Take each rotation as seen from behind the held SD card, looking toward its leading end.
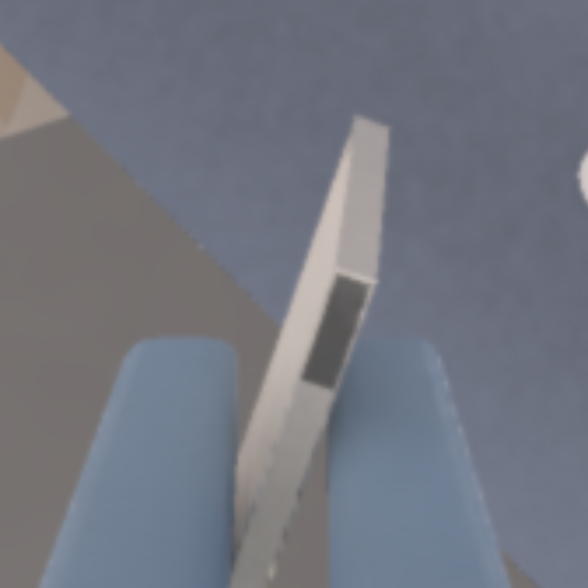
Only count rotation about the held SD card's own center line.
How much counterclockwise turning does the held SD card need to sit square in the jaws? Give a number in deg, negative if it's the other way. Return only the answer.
19

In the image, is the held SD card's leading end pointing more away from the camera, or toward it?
Away
